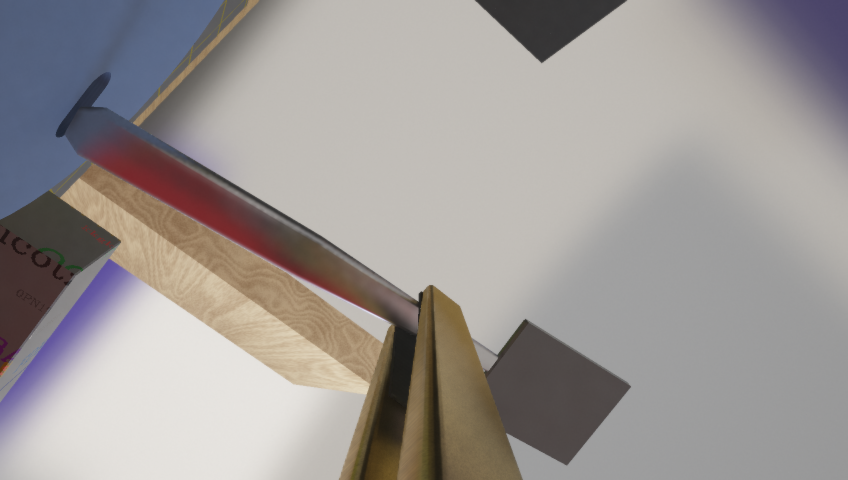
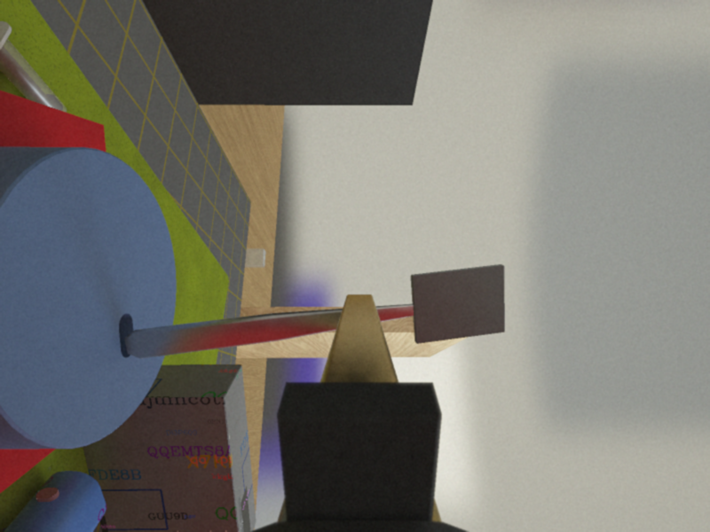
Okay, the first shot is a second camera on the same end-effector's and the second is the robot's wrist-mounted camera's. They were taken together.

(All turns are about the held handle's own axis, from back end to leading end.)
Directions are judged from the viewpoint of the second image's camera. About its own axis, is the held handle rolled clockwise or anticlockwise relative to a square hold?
clockwise
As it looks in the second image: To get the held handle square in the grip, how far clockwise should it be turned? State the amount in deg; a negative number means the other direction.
-8
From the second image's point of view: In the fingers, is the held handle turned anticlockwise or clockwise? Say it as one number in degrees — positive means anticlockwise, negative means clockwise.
-8
